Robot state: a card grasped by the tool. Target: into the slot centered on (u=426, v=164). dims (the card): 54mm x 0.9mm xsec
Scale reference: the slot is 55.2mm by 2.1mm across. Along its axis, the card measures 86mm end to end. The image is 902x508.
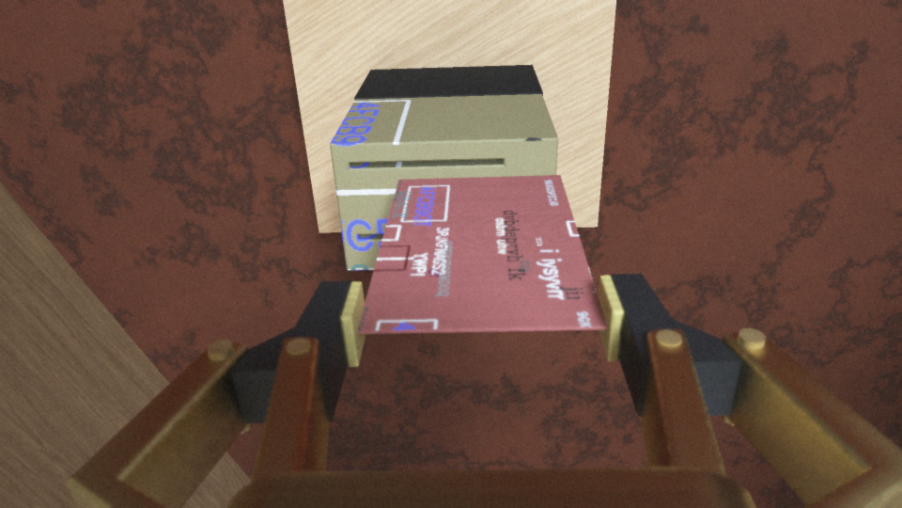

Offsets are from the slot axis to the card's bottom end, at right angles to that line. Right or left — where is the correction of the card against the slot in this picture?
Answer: Left
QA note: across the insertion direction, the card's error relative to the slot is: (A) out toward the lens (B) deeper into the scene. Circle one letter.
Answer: A
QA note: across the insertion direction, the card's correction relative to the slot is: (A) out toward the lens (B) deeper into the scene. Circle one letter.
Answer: B
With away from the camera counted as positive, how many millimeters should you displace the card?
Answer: 2.4 mm
